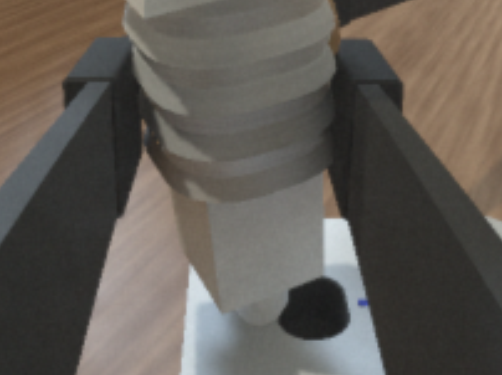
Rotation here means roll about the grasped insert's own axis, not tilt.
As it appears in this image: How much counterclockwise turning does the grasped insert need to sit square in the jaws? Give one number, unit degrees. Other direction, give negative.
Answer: -24
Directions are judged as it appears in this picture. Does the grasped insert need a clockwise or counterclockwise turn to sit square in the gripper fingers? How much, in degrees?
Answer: clockwise, 24 deg
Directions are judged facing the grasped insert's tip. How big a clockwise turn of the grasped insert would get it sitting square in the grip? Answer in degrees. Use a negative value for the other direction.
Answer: -24
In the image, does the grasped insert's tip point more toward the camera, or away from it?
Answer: away
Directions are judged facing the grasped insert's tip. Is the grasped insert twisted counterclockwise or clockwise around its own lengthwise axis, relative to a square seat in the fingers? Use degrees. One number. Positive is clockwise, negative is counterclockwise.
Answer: 24
